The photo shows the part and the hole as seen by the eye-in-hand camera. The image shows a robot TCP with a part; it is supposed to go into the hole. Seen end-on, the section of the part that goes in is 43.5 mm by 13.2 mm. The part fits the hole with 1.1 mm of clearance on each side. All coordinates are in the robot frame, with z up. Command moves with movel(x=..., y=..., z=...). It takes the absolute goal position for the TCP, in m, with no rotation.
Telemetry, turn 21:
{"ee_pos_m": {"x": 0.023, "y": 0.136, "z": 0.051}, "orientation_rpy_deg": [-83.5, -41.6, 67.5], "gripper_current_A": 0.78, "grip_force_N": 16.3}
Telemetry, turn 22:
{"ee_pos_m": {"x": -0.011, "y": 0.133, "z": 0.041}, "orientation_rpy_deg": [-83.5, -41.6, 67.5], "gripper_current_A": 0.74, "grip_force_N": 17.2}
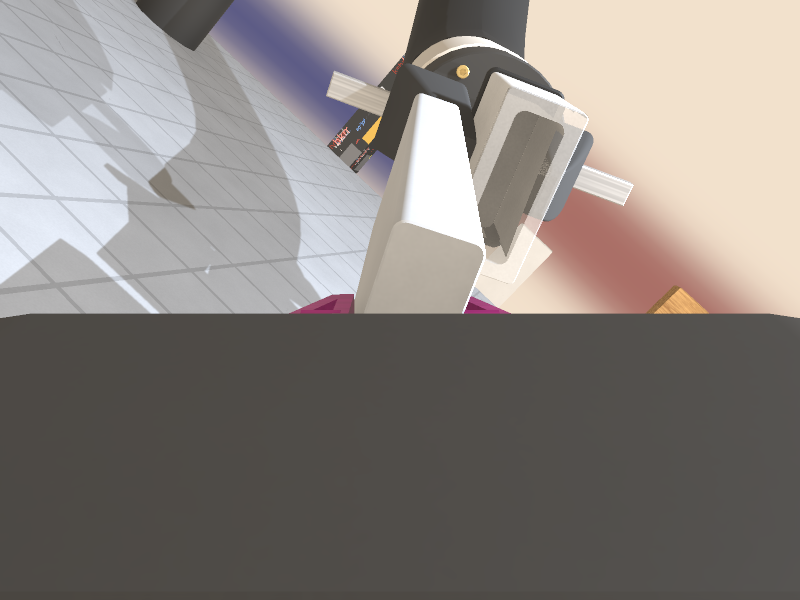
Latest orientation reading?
[-83.5, -41.6, 67.5]

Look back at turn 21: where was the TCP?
{"x": 0.023, "y": 0.136, "z": 0.051}
